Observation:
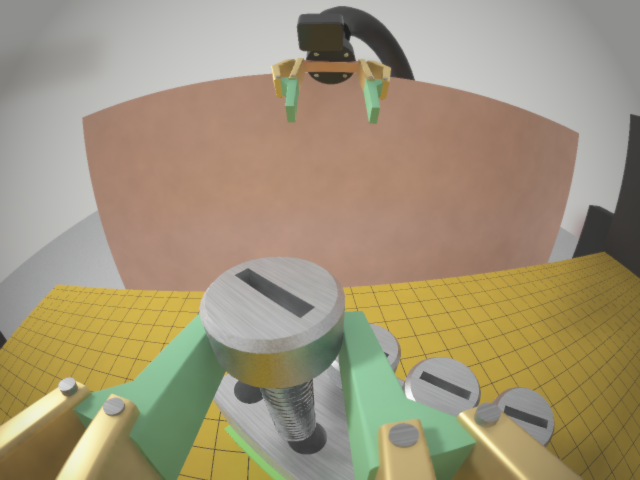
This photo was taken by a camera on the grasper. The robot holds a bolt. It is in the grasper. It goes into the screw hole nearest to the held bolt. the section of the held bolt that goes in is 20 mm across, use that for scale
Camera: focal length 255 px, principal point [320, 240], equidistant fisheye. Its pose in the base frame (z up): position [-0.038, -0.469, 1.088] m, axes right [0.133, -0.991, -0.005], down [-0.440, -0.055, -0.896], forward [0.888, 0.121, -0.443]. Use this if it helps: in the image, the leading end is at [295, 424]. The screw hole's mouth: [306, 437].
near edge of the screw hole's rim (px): [310, 454]
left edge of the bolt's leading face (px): [276, 426]
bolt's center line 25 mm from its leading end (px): [290, 402]
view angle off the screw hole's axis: 20°
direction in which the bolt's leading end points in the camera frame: [0.01, 0.90, 0.44]
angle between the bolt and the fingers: 75°
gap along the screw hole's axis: 12.6 mm
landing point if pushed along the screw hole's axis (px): [297, 432]
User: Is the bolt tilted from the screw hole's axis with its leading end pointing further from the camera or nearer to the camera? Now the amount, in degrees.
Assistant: 0°
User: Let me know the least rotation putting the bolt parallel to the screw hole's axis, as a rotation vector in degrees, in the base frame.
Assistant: [0, 0, 0]
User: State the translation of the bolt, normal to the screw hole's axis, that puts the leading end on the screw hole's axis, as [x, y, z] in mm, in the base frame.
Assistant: [-1.7, -5.3, 0.0]
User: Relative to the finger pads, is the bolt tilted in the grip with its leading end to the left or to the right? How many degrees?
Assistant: 0°
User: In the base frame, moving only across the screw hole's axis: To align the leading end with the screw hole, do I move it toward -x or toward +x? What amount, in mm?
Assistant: 1.7 mm -x
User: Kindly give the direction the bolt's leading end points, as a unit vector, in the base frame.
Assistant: [-0.01, -0.01, -1.00]
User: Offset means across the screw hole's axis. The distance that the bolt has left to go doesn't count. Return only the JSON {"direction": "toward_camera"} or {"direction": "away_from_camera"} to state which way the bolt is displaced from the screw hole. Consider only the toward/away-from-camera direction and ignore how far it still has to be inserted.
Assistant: {"direction": "away_from_camera"}
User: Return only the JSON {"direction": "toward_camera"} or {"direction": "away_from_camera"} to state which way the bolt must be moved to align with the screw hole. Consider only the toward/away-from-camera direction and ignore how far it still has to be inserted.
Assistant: {"direction": "toward_camera"}
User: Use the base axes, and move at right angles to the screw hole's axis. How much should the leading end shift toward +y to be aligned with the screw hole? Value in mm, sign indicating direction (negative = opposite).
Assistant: -5.3
